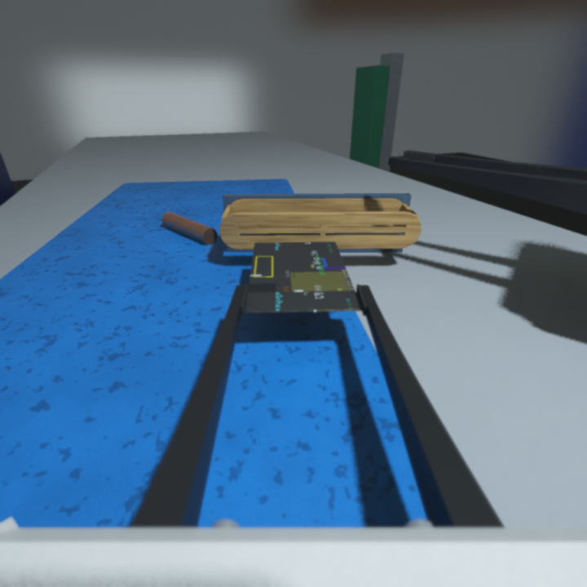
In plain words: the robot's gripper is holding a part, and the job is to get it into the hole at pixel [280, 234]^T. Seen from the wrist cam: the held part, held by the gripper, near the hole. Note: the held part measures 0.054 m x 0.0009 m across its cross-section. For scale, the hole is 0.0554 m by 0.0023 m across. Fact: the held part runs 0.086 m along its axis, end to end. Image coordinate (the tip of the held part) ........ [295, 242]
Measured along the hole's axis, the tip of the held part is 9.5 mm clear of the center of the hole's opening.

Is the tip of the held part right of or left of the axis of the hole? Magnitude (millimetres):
right, 10.0 mm
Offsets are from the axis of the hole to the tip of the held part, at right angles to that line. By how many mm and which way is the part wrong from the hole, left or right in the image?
10.0 mm right
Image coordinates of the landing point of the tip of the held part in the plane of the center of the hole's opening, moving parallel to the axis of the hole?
[294, 237]
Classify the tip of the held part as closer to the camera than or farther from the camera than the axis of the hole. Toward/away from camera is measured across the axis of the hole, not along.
farther
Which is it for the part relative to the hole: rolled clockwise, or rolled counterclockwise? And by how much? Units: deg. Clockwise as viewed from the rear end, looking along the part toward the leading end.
0°
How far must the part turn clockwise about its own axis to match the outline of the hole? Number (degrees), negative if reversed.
0
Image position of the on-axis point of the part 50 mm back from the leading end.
[299, 276]
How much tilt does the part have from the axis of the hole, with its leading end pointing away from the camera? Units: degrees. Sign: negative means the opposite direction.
0
